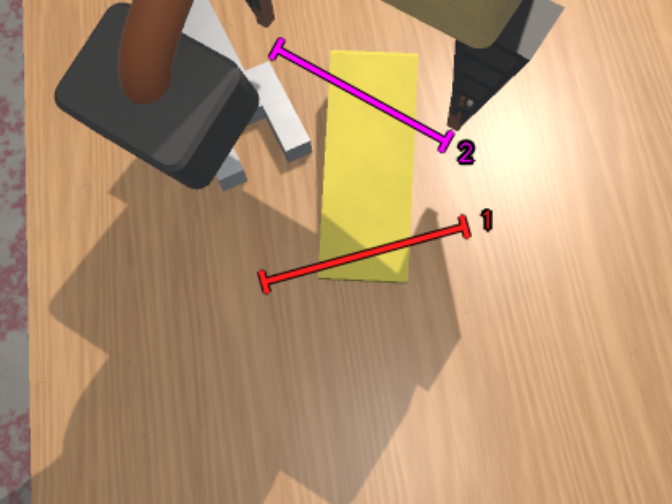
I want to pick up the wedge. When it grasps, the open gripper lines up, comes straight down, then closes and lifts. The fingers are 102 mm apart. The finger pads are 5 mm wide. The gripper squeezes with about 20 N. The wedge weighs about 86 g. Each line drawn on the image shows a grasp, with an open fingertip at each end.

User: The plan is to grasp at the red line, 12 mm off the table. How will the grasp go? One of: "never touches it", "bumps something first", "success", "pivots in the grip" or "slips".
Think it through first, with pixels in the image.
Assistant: Open fingertips: (264, 281) and (464, 226)
Way in: clear.
Between the pads: nothing. They close 3 mm short of it.
Answer: never touches it
